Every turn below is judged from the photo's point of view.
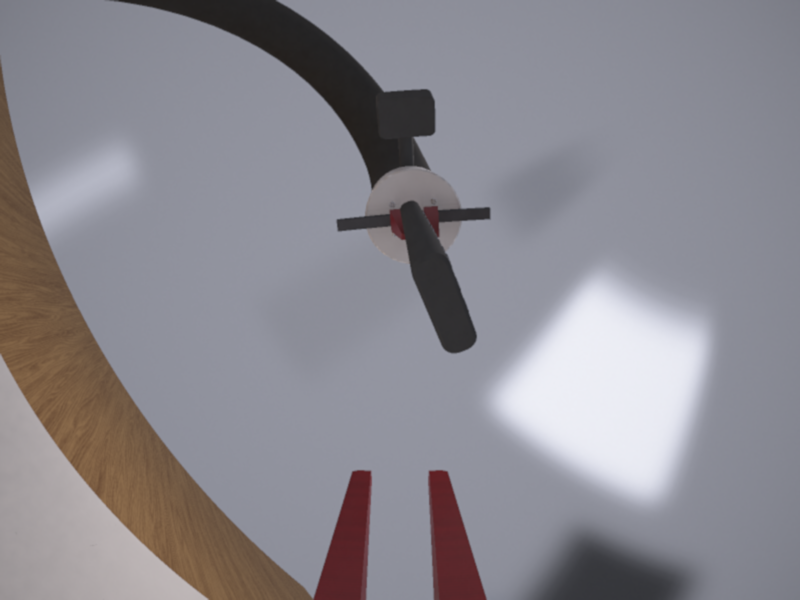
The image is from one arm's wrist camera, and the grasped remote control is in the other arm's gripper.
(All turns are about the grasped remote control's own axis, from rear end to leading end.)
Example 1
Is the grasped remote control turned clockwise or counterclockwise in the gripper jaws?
Counterclockwise

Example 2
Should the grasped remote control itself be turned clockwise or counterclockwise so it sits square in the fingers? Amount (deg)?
Clockwise, 18°
